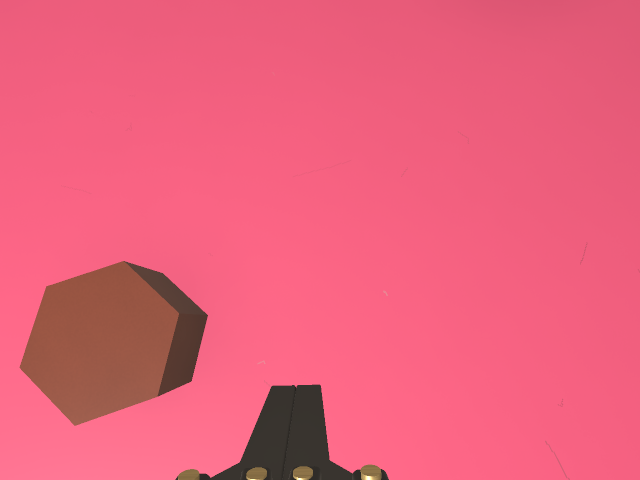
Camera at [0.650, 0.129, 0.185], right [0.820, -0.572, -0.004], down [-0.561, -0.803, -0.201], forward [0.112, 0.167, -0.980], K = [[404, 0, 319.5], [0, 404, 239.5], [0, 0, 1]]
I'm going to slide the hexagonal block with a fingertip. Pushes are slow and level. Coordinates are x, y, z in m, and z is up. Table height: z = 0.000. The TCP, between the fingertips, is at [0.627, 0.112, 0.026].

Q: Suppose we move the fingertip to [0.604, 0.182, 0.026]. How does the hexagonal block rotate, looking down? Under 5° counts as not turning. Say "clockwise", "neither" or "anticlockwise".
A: anticlockwise

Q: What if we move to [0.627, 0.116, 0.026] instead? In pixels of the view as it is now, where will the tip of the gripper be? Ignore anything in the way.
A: [291, 389]

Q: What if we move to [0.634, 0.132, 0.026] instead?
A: [282, 339]

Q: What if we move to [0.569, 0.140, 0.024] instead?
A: [126, 426]

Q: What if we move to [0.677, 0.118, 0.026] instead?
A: [394, 307]

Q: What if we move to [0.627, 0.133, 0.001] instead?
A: [273, 345]

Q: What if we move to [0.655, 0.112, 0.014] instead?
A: [354, 350]
